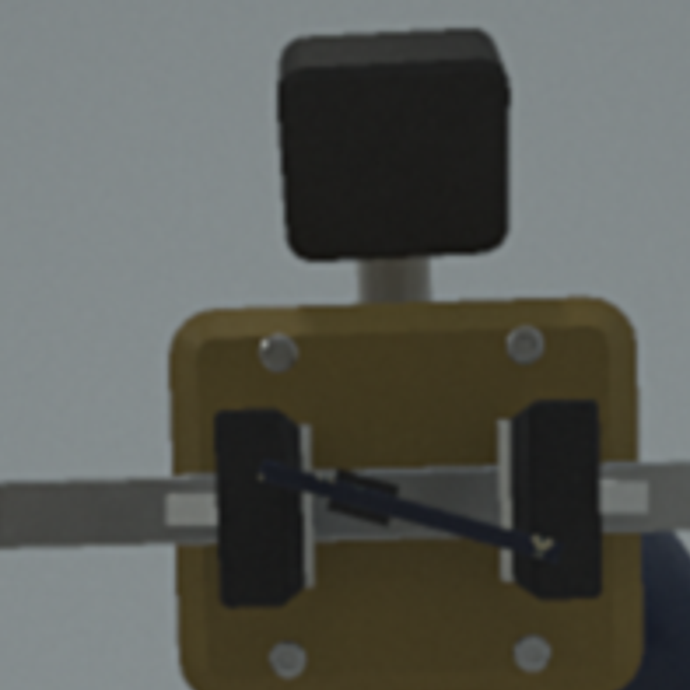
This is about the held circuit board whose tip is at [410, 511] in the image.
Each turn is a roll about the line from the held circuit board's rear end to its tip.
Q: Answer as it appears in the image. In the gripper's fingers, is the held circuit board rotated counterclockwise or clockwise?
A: clockwise
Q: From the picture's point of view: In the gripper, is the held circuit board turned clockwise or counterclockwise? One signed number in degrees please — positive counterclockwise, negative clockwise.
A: -17
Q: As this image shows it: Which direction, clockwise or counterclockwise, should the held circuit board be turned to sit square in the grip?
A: counterclockwise
